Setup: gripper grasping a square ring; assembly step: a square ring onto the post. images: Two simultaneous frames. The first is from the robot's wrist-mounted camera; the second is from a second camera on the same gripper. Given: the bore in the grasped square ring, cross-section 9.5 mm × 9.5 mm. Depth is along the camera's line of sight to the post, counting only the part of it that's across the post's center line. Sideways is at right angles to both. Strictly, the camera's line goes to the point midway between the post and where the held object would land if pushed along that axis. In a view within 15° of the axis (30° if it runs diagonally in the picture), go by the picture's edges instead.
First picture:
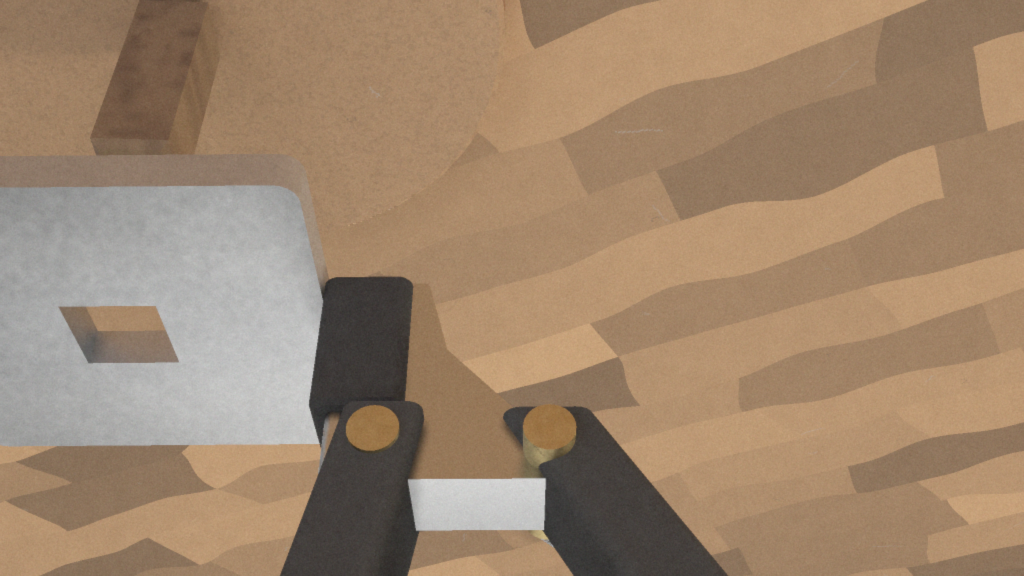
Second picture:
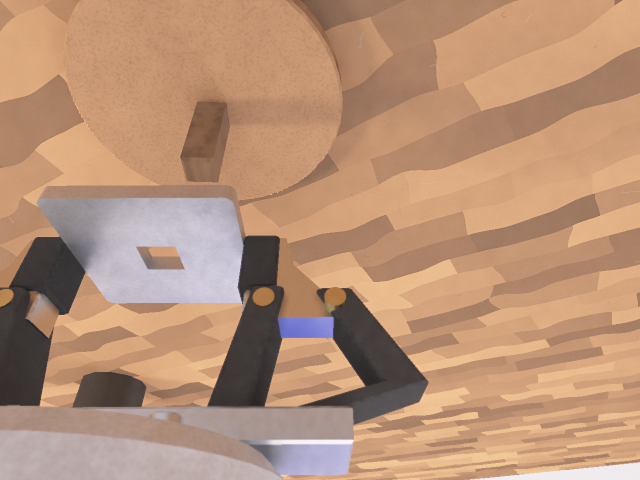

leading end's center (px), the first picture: (130, 302)
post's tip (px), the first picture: (136, 171)
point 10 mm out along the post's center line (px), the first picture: (117, 234)
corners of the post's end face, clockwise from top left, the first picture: (97, 148), (160, 150), (173, 194), (112, 192)
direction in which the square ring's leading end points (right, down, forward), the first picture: [0.00, -0.77, 0.63]
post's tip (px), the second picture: (199, 172)
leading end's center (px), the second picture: (165, 245)
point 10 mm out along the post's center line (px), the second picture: (192, 197)
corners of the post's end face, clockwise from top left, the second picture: (183, 161), (210, 162), (214, 182), (188, 181)
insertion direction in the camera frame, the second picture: [0.00, -0.77, 0.63]
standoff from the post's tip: 23 mm
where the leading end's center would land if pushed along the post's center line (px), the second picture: (183, 182)
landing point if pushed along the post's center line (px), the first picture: (174, 147)
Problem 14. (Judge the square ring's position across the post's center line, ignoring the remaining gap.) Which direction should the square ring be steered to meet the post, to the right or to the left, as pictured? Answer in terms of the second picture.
It should be steered to the right.
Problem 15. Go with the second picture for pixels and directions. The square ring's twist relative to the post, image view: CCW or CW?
CCW
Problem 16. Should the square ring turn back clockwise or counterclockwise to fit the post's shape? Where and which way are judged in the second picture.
clockwise
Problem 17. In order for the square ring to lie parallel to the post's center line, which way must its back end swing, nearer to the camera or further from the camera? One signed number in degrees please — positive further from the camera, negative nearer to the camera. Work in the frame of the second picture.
-0.1
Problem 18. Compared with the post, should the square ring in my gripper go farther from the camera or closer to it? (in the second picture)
It should go closer to the camera.
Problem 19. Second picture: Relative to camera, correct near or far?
Near
